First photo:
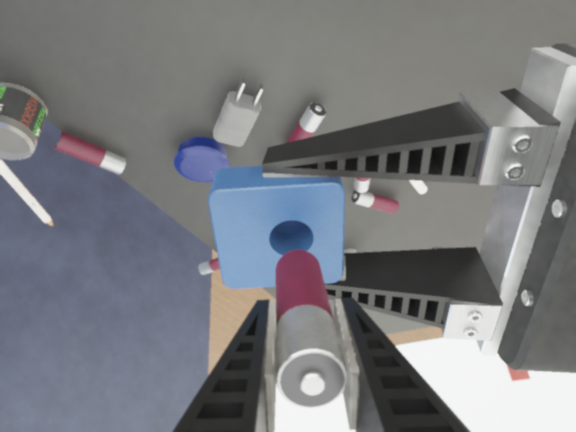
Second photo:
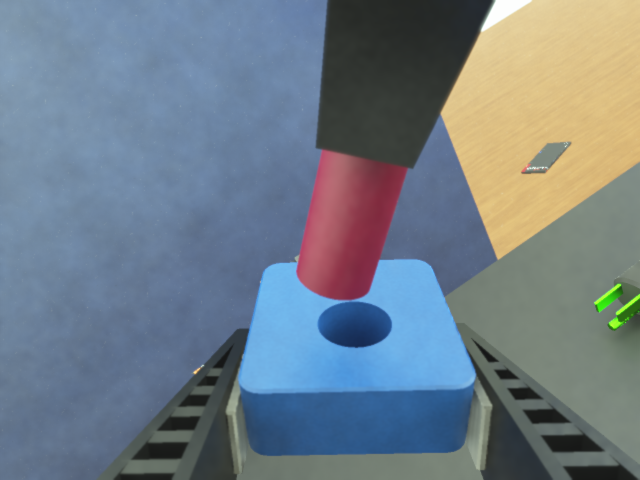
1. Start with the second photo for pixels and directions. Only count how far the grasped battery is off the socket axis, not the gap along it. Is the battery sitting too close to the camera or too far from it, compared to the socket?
Too close
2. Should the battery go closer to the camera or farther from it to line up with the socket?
Farther
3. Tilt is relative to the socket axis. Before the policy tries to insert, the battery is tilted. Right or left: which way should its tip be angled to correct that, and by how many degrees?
Right, 14 degrees
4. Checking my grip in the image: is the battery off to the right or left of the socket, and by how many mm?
Left, 4 mm
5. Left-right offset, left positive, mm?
4 mm
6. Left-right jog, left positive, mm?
-4 mm
